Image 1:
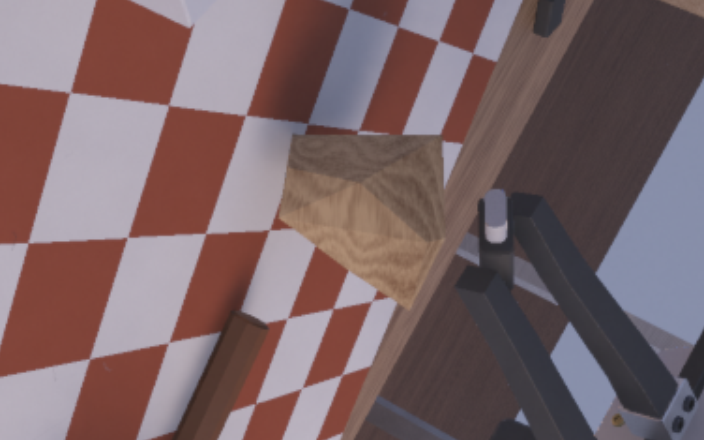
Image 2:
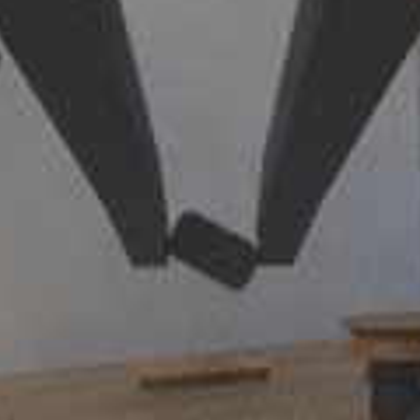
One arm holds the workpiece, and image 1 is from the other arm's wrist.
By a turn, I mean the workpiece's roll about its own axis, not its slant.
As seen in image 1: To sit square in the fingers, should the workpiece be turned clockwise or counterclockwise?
Clockwise

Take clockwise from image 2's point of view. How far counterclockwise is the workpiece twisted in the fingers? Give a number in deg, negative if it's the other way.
-29.9

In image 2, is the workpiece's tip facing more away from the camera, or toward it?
Away

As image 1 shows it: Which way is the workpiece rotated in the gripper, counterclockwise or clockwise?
Counterclockwise
